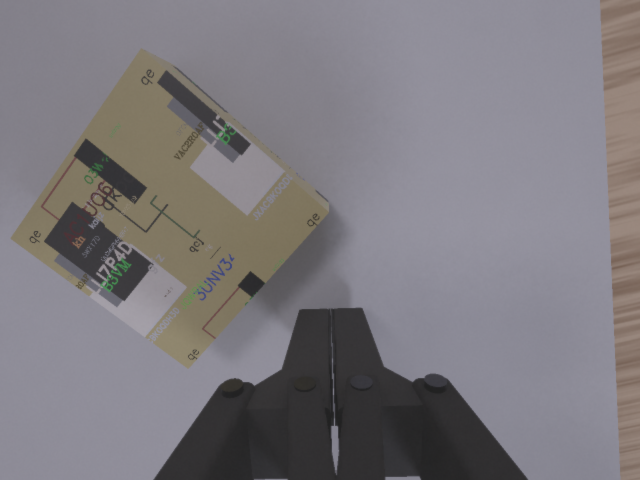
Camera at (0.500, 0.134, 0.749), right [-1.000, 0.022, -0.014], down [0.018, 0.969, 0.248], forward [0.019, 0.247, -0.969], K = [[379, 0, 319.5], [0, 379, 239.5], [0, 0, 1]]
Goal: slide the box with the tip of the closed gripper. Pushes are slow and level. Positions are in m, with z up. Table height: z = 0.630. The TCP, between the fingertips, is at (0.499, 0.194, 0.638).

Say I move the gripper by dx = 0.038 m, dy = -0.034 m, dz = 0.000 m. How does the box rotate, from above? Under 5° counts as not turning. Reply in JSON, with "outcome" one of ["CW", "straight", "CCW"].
{"outcome": "straight"}

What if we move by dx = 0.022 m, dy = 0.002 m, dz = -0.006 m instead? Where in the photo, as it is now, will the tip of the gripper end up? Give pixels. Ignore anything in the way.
(266, 332)

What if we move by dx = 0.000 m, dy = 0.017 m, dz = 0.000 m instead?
(332, 378)
